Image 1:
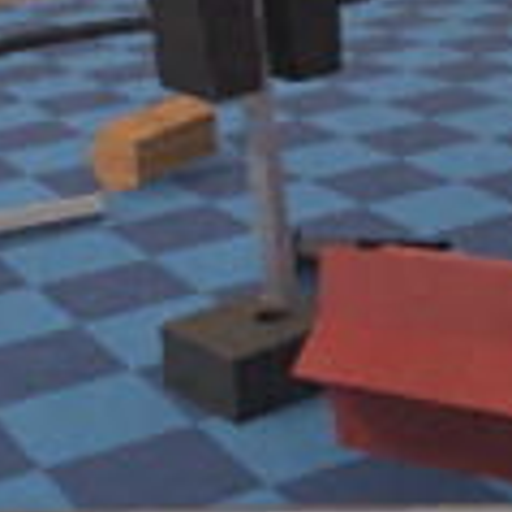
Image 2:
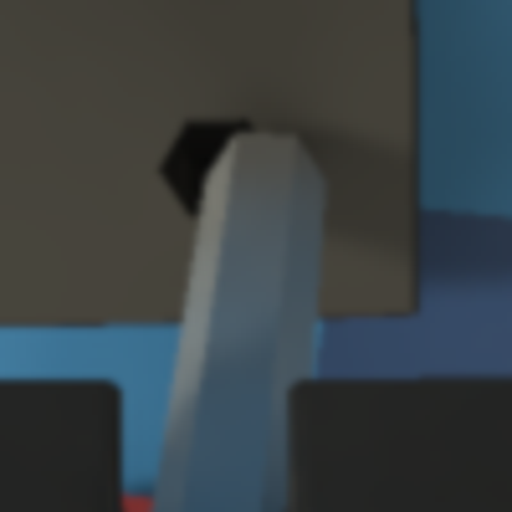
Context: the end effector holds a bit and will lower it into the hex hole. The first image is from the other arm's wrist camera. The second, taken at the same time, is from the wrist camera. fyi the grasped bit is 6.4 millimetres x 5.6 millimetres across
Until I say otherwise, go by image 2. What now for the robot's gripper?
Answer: Swing the bit's rear end 4 deg to the right, pivoting on its tip. Shift the bit 0.0026 m to the left. Then slide it straight in.
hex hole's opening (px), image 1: (271, 316)
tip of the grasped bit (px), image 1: (282, 301)
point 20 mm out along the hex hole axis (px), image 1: (262, 200)
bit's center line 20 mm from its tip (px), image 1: (268, 188)
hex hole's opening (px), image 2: (218, 168)
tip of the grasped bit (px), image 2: (266, 178)
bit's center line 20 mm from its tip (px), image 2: (246, 354)
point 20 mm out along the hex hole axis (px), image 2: (220, 332)
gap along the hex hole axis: 0.0018 m
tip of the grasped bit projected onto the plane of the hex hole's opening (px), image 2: (265, 164)
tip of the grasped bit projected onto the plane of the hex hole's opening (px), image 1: (283, 312)
